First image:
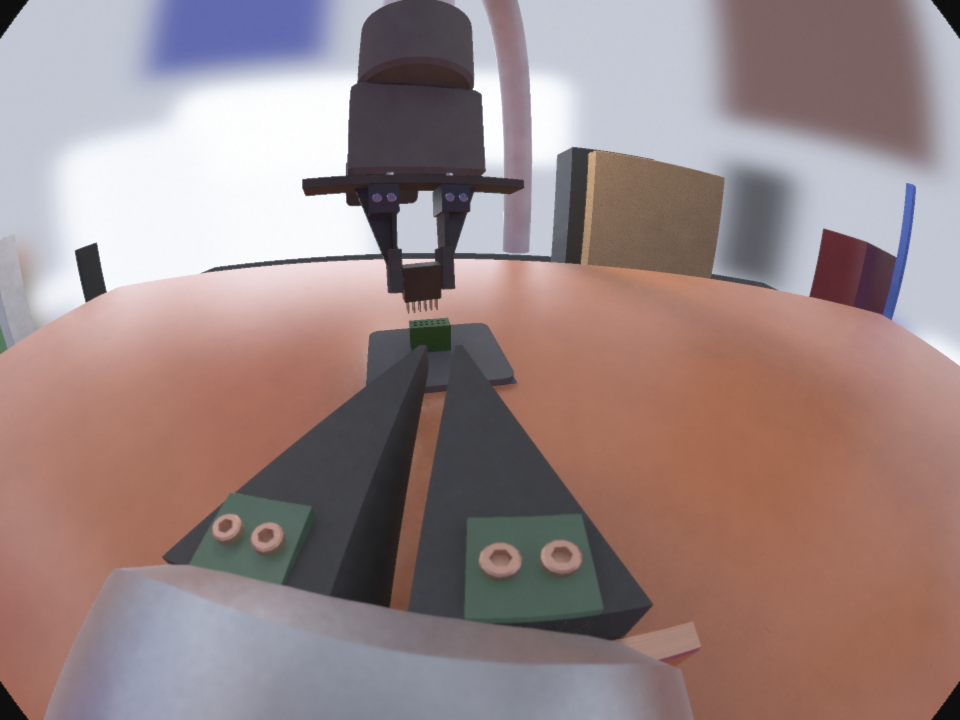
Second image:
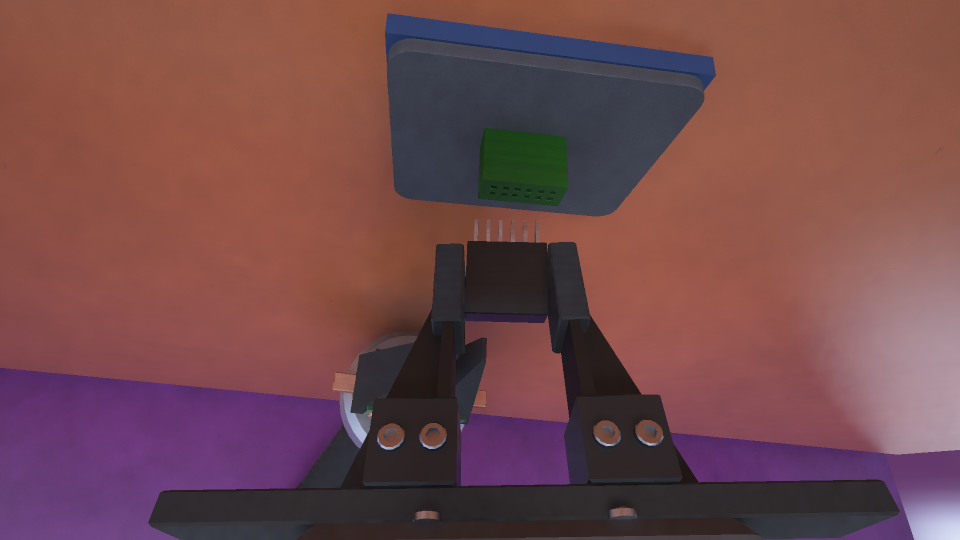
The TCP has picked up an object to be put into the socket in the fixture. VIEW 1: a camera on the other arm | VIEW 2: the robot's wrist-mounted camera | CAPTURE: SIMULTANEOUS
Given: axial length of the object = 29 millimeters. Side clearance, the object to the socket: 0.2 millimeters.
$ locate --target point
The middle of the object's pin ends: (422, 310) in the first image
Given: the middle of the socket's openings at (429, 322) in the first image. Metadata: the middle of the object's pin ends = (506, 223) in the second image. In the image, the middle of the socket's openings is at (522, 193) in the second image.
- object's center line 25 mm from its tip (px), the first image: (421, 270)
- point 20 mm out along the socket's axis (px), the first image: (428, 292)
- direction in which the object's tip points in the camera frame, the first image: [-0.04, 0.85, 0.53]
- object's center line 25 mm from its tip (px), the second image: (505, 305)
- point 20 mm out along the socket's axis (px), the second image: (522, 255)
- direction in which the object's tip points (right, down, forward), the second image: [0.03, -0.93, 0.37]
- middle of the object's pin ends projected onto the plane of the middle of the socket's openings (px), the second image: (507, 195)
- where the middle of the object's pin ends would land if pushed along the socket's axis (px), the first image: (422, 324)
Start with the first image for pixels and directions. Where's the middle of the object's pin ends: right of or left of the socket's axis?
left
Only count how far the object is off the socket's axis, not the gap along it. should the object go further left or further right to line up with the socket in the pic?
further right
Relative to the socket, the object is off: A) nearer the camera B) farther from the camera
A
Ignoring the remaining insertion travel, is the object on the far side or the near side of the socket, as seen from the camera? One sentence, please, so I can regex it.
It is on the near side.
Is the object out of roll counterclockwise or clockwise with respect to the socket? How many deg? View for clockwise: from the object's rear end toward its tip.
counterclockwise, 8°
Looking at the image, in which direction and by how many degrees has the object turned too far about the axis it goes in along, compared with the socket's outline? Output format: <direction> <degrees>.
counterclockwise 8
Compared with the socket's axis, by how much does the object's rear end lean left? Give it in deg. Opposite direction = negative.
0
